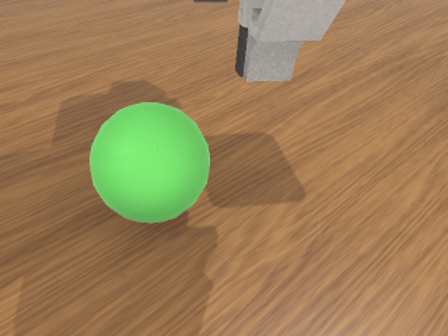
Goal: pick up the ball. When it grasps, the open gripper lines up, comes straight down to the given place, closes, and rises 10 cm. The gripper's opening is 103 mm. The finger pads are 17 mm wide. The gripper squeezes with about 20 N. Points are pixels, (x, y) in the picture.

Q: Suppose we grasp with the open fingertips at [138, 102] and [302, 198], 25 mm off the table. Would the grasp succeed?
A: No.
